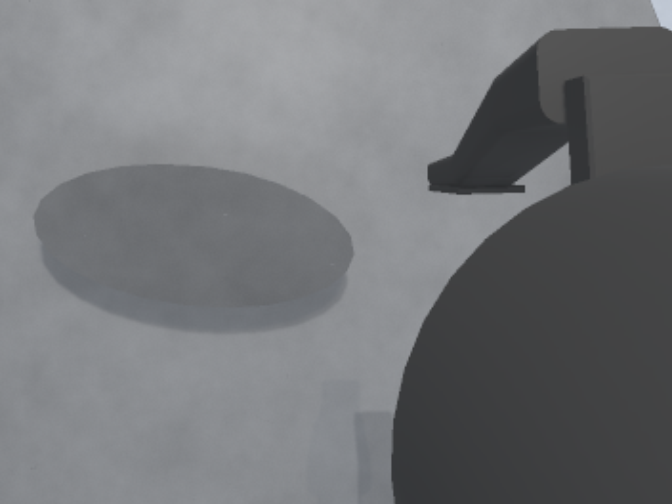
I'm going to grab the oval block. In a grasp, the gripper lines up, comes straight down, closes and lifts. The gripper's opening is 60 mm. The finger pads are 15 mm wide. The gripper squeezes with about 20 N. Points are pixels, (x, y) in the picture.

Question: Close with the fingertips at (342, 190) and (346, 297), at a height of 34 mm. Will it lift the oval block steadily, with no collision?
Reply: No.
